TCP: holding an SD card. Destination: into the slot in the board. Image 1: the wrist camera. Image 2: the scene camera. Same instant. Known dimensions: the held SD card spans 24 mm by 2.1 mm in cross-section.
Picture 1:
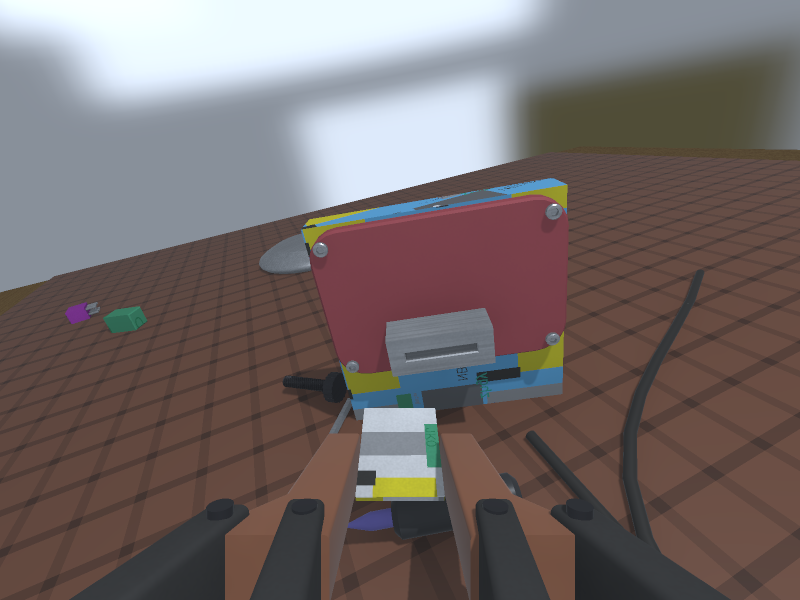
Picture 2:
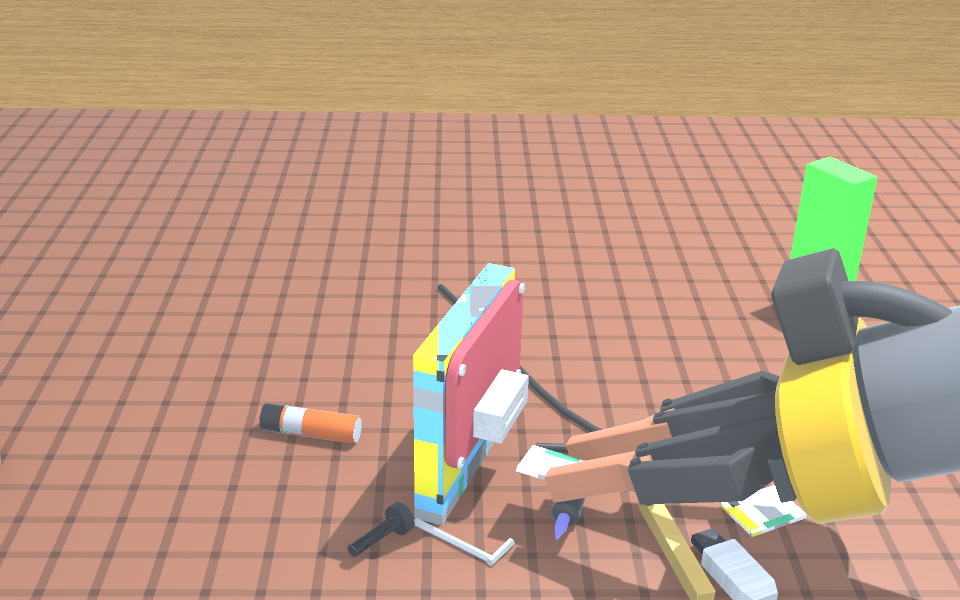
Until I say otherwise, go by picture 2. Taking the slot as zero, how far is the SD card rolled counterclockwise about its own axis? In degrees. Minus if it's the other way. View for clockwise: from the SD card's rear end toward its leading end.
-10
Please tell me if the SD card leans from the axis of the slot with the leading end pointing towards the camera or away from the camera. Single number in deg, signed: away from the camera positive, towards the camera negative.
-2
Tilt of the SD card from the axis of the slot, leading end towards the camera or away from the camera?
Towards
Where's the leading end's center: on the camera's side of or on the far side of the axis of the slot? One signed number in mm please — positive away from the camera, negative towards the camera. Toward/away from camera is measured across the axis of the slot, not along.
-5.4
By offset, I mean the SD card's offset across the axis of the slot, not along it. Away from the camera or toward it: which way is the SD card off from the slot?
toward
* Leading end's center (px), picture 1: (399, 409)
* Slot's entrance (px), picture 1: (441, 352)
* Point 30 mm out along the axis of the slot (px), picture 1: (451, 414)
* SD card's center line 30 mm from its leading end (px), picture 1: (400, 492)
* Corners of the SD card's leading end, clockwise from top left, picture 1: (364, 407), (435, 407), (434, 411), (364, 412)
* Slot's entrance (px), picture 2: (515, 408)
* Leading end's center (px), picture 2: (524, 457)
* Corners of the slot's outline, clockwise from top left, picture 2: (524, 391), (523, 397), (506, 426), (506, 420)
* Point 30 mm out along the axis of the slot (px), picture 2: (577, 423)
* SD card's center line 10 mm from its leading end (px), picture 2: (545, 464)
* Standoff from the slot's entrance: 10.8 mm
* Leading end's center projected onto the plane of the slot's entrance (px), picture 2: (502, 452)
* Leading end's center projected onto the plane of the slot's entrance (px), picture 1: (399, 389)
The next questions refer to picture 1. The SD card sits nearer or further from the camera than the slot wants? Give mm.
Further, 14.7 mm.
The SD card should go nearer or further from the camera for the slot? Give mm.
Nearer, 14.7 mm.
